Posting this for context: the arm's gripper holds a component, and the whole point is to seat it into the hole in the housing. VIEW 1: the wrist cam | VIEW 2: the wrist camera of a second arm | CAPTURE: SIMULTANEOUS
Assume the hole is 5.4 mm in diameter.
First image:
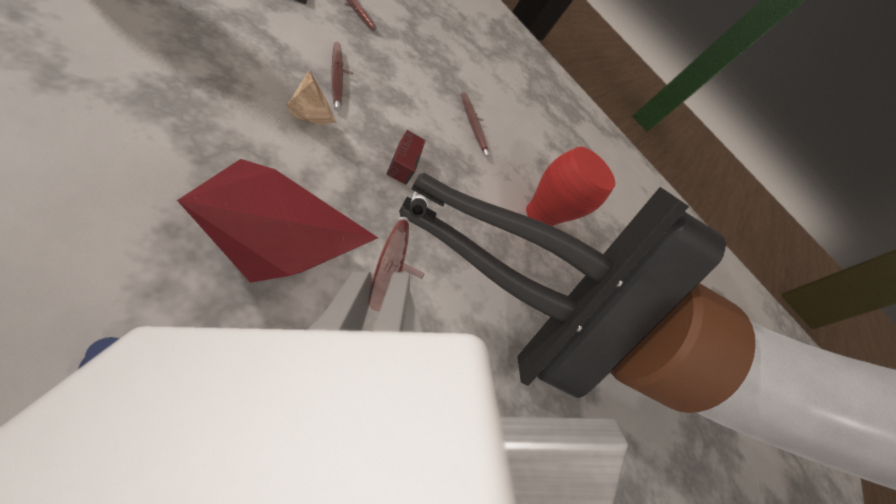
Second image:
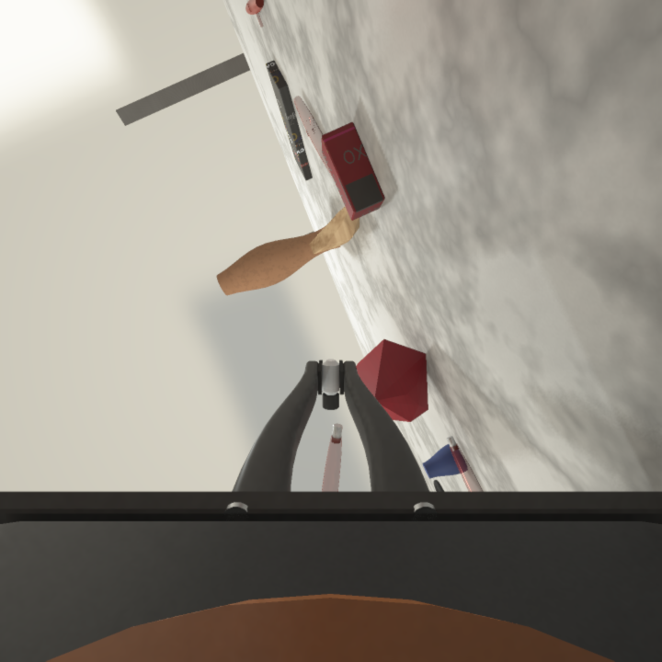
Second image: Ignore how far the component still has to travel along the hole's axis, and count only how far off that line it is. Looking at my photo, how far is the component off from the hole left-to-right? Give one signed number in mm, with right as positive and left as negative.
+3.6 mm

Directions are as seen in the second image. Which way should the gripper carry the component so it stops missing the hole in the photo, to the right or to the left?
It should carry it to the left.

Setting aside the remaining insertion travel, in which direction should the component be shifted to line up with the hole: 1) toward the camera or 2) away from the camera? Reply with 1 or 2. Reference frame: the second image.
1

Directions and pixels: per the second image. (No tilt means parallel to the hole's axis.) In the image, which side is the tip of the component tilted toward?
Right
